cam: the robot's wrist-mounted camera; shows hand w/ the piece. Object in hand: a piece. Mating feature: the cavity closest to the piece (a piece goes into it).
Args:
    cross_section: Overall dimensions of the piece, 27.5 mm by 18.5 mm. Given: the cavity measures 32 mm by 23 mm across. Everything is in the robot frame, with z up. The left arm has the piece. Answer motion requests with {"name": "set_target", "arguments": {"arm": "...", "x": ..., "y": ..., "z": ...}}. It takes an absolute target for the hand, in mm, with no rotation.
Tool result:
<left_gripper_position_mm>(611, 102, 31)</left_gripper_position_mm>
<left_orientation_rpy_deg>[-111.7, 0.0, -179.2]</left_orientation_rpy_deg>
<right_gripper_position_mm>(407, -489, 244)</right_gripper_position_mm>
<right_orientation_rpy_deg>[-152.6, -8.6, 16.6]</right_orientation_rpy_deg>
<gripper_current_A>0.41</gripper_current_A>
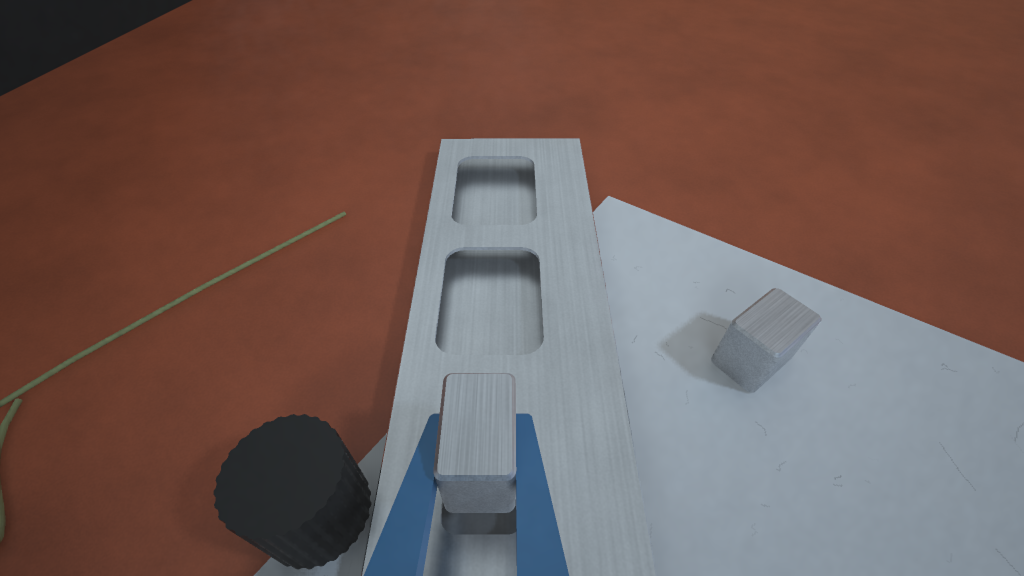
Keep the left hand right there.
{"name": "set_target", "arguments": {"arm": "left", "x": 611, "y": 102, "z": 31}}
